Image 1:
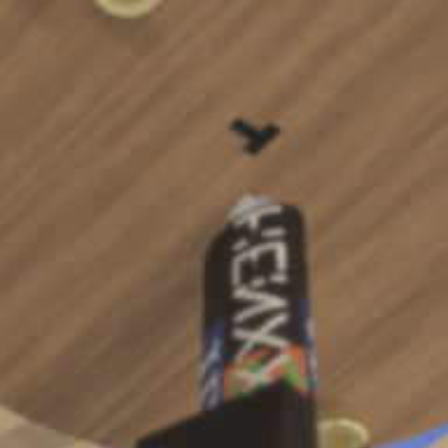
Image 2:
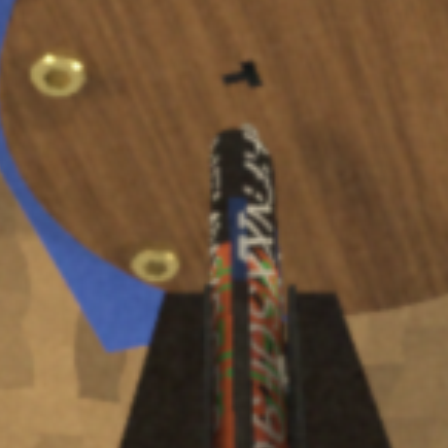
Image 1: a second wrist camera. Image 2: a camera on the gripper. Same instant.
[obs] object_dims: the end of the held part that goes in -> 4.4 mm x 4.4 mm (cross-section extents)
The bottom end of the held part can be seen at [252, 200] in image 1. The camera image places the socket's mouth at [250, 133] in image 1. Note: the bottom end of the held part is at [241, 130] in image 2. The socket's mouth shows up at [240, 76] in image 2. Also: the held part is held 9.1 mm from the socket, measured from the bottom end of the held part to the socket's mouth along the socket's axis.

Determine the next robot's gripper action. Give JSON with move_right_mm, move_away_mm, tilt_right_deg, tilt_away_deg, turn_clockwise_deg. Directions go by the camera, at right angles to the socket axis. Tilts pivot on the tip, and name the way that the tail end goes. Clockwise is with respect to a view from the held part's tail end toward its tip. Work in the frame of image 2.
{"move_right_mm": 0.0, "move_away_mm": 0.0, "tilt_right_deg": 0, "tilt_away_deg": 0, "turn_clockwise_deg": 0}
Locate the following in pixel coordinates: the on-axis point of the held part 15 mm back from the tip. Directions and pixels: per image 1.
[255, 331]
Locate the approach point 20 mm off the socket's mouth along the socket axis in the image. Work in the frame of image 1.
[254, 293]
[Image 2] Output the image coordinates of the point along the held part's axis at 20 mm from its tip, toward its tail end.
[246, 274]
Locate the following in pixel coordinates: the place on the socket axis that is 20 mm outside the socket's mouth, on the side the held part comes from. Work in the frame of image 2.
[243, 204]
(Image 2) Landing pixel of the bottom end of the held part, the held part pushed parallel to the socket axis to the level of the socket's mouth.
[240, 76]
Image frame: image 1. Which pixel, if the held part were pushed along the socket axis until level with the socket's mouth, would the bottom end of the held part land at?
[250, 133]
